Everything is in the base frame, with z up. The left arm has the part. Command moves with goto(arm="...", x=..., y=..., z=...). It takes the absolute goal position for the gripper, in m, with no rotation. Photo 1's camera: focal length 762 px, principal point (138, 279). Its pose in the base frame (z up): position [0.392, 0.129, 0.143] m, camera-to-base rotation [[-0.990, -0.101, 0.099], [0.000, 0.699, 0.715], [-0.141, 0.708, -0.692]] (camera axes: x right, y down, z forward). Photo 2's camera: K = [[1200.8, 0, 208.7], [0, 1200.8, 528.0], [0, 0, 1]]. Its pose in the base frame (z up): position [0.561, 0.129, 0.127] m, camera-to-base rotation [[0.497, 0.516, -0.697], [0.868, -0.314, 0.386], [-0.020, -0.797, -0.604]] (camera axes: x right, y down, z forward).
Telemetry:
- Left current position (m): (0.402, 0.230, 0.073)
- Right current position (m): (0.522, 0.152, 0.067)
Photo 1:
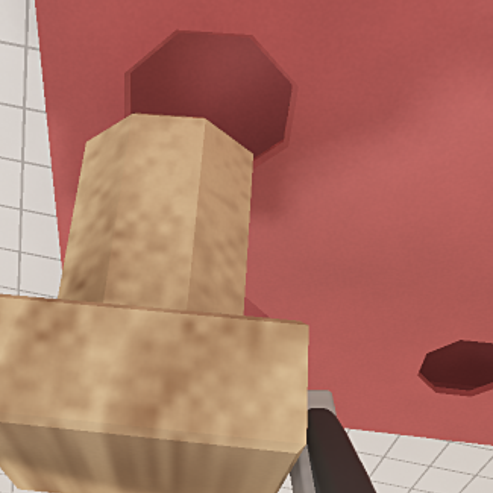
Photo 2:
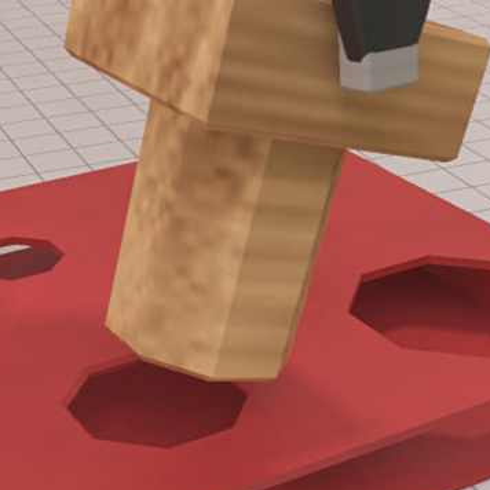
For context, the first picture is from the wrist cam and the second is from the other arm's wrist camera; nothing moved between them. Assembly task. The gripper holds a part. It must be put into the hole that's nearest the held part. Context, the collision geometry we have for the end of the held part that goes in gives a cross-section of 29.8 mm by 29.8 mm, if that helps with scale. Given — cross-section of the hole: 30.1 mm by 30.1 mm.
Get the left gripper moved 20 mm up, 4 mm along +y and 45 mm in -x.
goto(arm="left", x=0.357, y=0.234, z=0.093)
